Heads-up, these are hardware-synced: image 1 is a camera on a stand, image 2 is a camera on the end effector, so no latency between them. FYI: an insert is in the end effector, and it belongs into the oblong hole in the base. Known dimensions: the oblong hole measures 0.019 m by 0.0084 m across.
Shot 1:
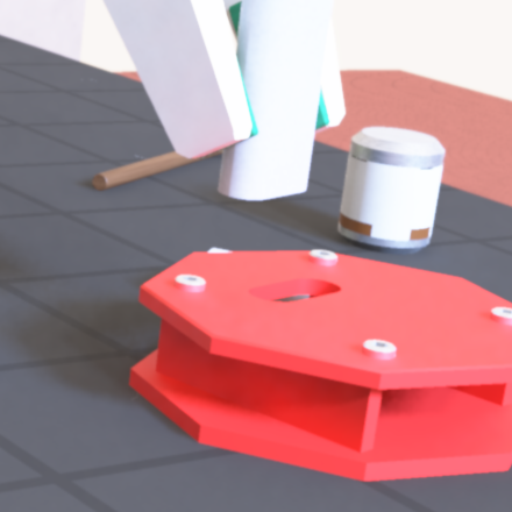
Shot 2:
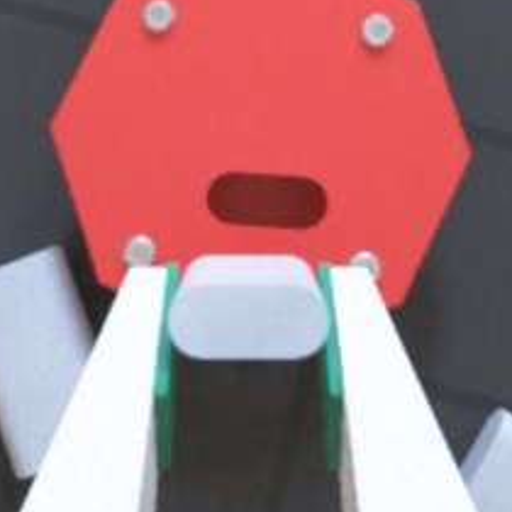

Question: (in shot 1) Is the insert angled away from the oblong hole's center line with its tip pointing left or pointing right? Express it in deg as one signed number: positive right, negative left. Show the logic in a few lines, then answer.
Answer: Tip at [262, 189]
30 mm back along its center line: [287, 3]
If it were straight, that would be at [287, 3]
The difference has a component of 0.0 px right
At about 6.37 px/mm, that's 0.0 / 6.37 = 0.0 mm
Its tail end leans asin(0.0 / 30) = 0° that way
Final answer: 0
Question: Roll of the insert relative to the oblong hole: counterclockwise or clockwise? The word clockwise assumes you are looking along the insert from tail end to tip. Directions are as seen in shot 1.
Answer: Counterclockwise
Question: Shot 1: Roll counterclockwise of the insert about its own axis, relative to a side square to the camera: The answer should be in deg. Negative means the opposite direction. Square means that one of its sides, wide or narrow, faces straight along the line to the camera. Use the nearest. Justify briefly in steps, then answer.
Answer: Across its tip, its midline runs from [242, 184] to [283, 195]
Square to the camera, that would run from [237, 186] to [287, 193]
So it's rolled about 34° clockwise
Final answer: -34
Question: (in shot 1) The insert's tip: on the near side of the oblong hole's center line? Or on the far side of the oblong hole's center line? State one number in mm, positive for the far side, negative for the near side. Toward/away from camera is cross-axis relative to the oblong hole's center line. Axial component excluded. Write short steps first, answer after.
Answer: Tip at [262, 189], oblong hole at [295, 290]
Gap along the axis ≈ 13.7 mm
Pushed straight in, it lands at [251, 270]
Its miss has a component of 13.1 px to the far side
Scale that way ≈ 1.59 px/mm
Offset = 13.1 / 1.59 = 8.2 mm
Final answer: +8.2
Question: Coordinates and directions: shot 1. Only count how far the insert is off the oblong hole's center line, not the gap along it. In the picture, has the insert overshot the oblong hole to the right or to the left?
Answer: It has overshot to the left.
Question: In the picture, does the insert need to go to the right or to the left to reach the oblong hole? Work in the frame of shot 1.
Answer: It needs to go to the right.
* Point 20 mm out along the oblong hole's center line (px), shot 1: [313, 168]
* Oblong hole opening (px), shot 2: [267, 201]
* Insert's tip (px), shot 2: [248, 285]
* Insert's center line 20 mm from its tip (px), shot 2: [248, 306]
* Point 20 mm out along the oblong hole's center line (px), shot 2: [269, 211]
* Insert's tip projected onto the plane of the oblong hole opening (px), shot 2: [248, 272]
